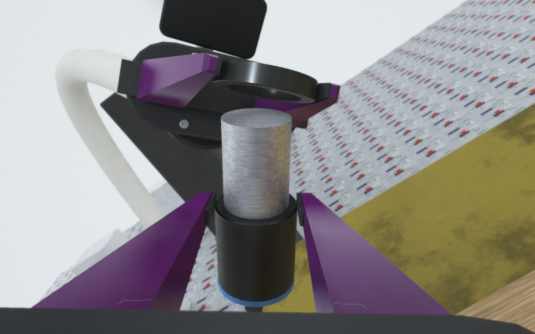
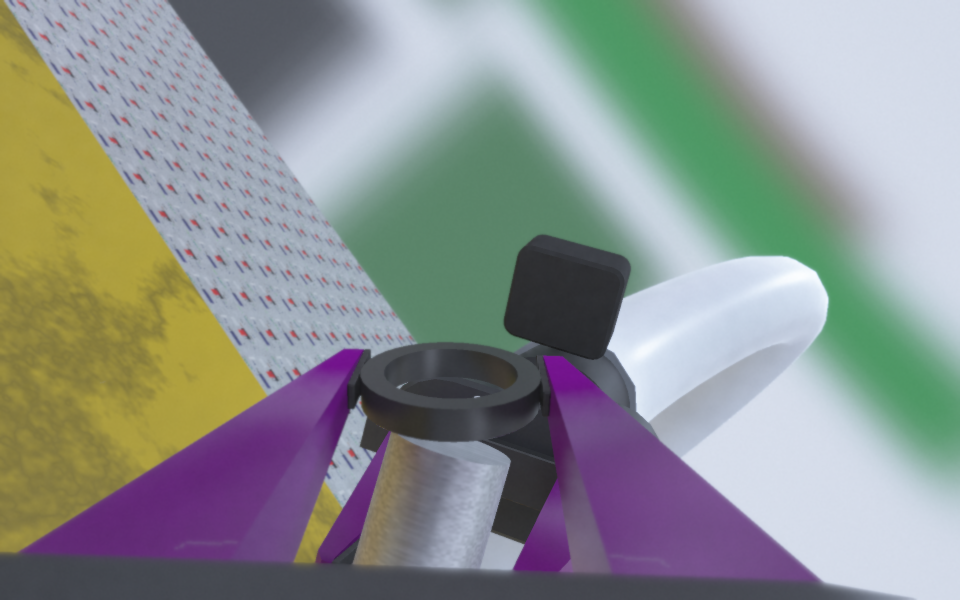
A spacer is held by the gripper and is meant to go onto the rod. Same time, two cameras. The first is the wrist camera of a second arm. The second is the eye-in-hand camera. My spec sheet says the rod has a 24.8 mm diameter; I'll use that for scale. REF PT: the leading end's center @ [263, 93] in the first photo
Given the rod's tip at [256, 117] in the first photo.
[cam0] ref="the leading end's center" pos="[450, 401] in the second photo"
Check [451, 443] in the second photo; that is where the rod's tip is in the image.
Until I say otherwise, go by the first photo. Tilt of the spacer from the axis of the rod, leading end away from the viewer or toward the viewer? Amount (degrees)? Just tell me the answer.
19° toward
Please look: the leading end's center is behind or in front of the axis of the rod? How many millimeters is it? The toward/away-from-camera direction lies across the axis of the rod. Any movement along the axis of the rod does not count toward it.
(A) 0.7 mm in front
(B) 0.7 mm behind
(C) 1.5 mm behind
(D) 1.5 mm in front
C
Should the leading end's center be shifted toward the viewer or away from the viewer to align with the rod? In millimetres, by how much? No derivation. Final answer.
1.5 mm toward
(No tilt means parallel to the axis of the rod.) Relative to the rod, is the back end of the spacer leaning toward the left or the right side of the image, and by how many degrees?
Toward the right side, 10 degrees
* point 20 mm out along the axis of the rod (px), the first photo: [256, 58]
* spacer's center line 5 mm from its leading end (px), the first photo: [266, 78]
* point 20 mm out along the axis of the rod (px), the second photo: [479, 348]
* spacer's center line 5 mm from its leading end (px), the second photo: [451, 378]
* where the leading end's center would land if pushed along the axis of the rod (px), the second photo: [438, 440]
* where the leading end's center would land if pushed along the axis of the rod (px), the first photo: [263, 116]
